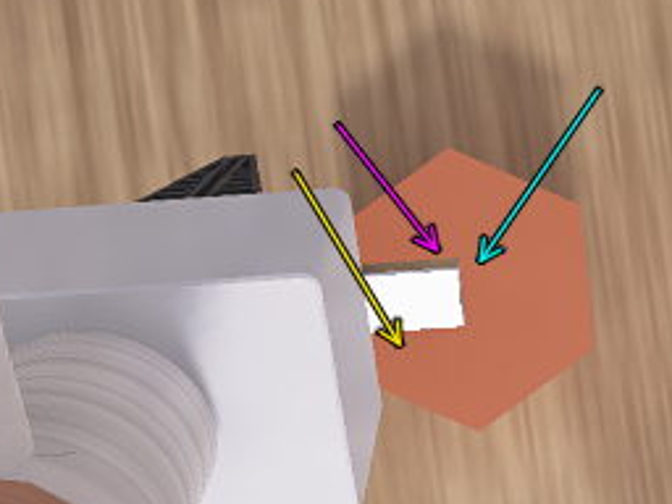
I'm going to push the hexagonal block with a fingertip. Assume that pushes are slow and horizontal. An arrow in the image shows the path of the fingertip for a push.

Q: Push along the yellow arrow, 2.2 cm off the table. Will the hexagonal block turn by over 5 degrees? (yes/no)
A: yes
